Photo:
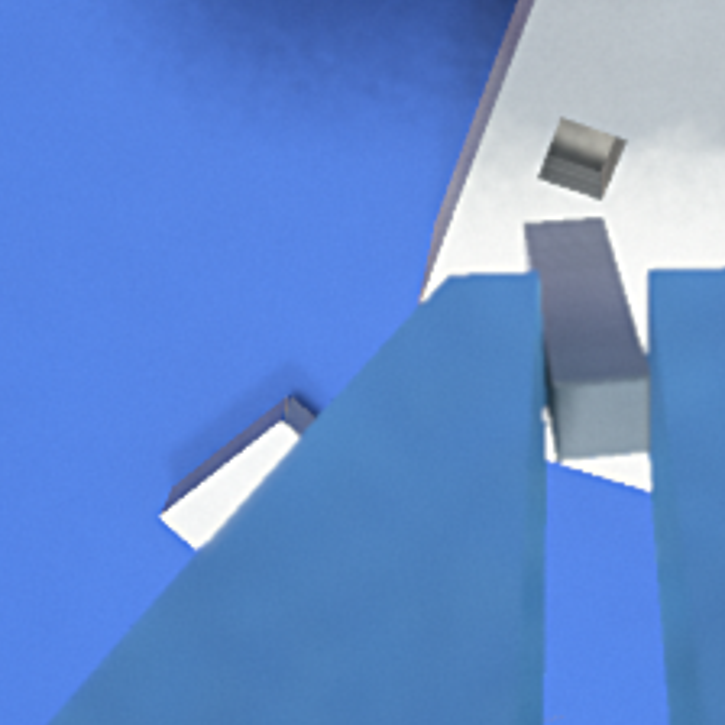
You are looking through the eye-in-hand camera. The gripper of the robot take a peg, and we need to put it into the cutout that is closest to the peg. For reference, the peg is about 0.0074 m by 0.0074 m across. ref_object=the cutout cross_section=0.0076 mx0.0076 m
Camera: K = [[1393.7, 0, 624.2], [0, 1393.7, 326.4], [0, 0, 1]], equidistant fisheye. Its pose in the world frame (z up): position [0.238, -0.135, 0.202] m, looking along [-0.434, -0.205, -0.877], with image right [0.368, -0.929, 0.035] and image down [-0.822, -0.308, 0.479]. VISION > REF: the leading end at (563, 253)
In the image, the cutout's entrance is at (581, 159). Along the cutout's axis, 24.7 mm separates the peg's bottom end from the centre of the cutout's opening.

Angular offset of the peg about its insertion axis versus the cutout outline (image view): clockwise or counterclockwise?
counterclockwise
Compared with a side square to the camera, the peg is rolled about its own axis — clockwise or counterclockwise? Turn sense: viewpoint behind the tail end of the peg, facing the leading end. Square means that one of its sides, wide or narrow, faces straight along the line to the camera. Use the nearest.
clockwise
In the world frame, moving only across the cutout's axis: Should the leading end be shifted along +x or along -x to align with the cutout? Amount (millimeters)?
+x, 0.1 mm
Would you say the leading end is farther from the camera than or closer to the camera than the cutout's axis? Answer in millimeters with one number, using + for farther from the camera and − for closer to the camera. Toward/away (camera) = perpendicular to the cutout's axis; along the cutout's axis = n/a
-0.6
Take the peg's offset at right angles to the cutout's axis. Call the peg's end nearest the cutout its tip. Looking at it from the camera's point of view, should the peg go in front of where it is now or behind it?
behind
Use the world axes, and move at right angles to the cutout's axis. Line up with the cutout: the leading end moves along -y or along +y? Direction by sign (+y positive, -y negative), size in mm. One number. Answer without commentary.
-2.0
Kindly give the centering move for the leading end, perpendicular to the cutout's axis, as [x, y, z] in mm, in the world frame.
[0.1, -2.0, 0.0]
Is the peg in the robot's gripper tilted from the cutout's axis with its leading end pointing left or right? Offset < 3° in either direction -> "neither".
left
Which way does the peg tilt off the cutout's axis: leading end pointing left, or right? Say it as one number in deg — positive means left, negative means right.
+7
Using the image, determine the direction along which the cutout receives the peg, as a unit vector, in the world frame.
[0.00, 0.00, -1.00]
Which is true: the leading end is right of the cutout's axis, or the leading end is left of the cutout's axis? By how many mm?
left, 1.9 mm
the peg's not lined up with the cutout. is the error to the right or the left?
to the left
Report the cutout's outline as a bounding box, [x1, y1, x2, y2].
[536, 116, 627, 201]
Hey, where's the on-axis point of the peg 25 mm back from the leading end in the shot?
(600, 407)
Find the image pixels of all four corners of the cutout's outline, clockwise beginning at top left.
(561, 116), (627, 140), (602, 201), (536, 178)
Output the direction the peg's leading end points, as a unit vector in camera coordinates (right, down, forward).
[-0.15, -0.52, 0.84]
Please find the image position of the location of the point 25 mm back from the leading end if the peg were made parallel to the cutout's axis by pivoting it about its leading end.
(562, 396)
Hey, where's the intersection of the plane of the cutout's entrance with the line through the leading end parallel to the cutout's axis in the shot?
(564, 154)
